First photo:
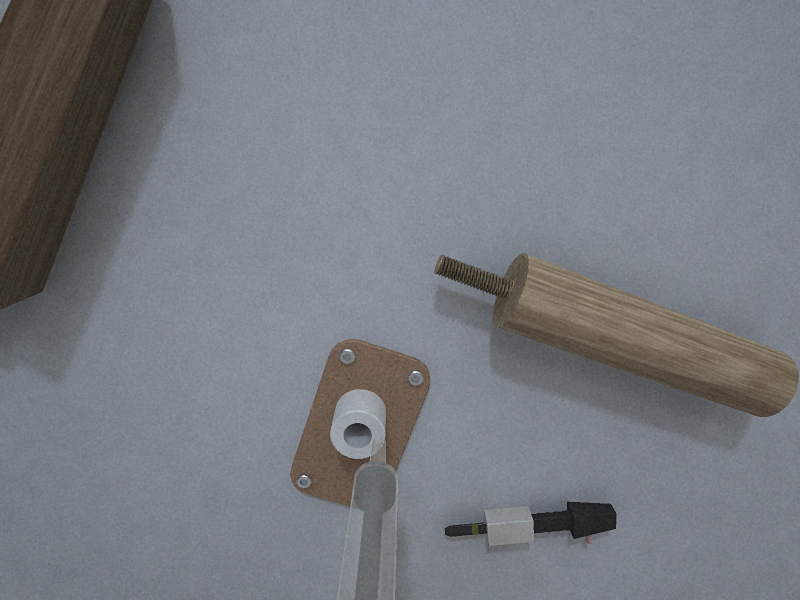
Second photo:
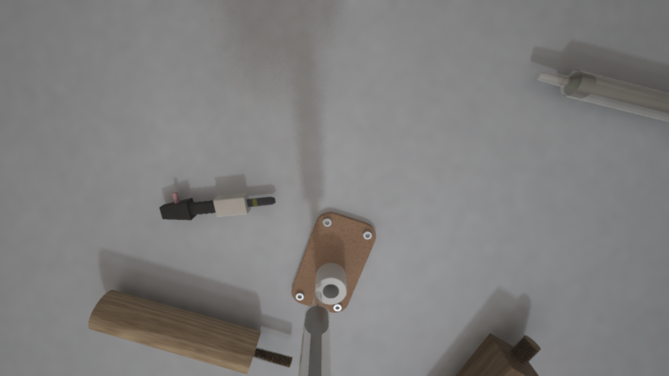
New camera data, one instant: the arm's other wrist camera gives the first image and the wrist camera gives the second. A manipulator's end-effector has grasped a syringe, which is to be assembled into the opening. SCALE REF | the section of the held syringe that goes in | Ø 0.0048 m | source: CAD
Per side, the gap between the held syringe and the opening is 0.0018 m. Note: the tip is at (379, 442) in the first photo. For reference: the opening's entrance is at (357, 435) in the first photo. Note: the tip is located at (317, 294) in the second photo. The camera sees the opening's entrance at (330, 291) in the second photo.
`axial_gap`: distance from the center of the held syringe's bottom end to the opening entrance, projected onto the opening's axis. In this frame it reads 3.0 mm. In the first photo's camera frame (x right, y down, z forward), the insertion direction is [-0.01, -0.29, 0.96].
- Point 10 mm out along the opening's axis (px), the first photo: (355, 454)
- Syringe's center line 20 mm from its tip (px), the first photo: (375, 489)
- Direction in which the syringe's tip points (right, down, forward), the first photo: [0.01, -0.35, 0.94]
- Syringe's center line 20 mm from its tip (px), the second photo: (316, 320)
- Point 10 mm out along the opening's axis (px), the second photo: (330, 304)
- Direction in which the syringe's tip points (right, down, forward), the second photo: [-0.03, -0.23, 0.97]
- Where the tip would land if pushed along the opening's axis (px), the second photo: (318, 290)
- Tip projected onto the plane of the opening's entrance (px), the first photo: (379, 436)
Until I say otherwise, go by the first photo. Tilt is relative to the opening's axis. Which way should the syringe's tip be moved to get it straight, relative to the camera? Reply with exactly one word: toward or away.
away
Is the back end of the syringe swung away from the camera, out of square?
Yes
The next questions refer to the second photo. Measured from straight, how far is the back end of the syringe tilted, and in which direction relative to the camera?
4°, toward the camera
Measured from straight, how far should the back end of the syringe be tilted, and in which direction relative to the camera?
4°, away from the camera
